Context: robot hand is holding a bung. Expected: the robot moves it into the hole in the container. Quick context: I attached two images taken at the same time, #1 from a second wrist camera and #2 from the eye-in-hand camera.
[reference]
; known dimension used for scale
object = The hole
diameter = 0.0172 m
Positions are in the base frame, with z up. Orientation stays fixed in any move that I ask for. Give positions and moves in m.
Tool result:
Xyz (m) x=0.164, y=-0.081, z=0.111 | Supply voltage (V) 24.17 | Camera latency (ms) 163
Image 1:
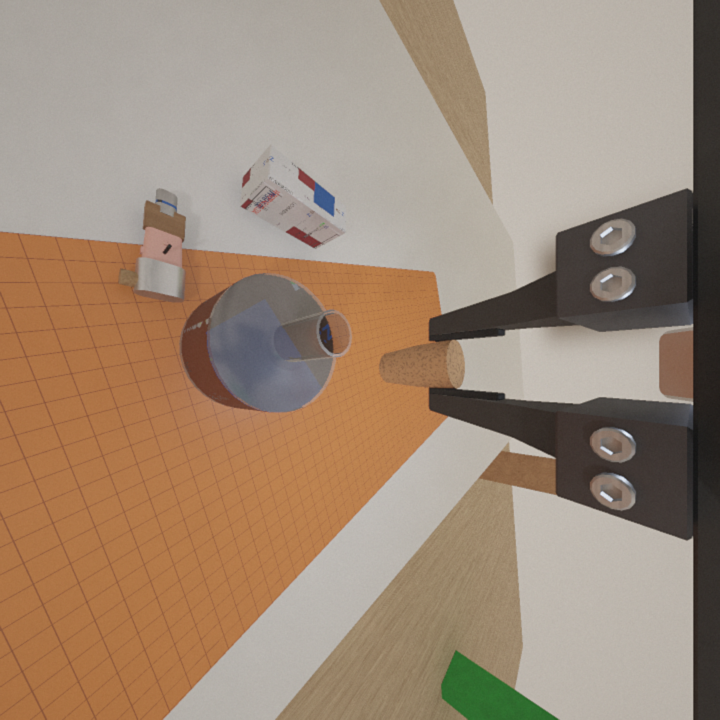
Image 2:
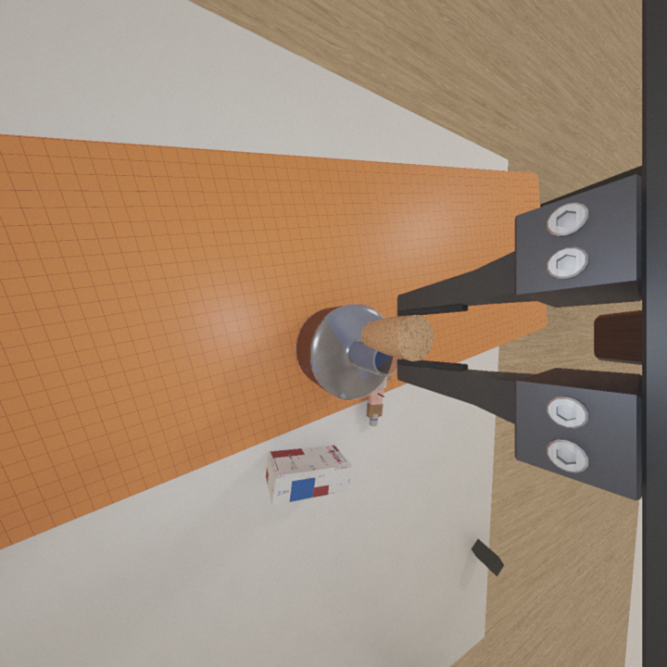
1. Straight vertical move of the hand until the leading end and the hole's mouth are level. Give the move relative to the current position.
x=0.000, y=0.000, z=-0.013
